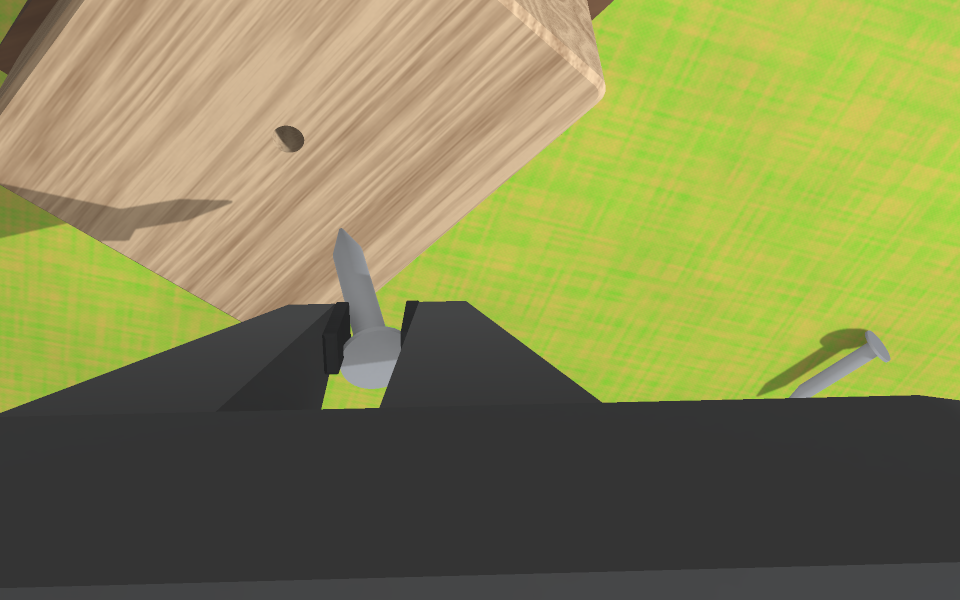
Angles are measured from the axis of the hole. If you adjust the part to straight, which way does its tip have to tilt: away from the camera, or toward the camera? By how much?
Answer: Toward the camera, 8 degrees
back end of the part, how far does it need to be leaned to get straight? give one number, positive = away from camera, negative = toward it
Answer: +8°
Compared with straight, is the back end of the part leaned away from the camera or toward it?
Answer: Toward the camera
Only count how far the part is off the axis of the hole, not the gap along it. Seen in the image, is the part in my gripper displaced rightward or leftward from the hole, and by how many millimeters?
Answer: Rightward, 12.2 mm
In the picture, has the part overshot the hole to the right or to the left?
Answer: It has overshot to the right.
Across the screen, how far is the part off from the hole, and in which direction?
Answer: 12.2 mm to the right
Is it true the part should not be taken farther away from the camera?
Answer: Yes
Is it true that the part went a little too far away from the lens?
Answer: Yes
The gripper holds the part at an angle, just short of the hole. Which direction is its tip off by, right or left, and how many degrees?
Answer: Left, 12 degrees
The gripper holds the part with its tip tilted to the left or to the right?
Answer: The tip is tilted to the left.
